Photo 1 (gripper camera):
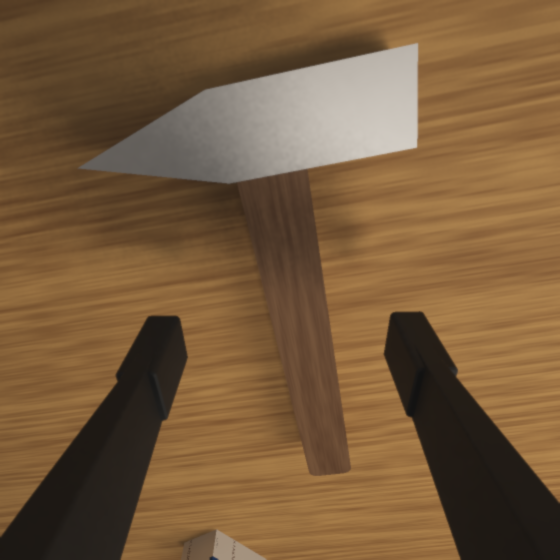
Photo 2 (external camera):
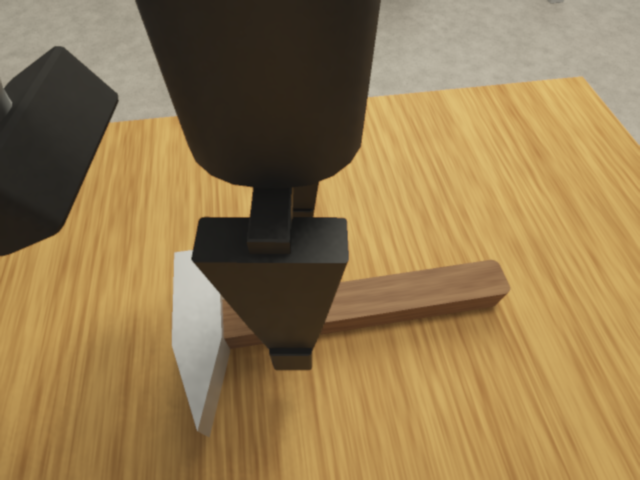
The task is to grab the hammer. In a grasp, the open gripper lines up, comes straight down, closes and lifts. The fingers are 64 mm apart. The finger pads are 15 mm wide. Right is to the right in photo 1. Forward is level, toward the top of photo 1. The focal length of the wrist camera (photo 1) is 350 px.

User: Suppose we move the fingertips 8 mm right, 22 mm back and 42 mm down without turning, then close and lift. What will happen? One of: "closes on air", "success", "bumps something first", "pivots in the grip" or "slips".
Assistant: pivots in the grip
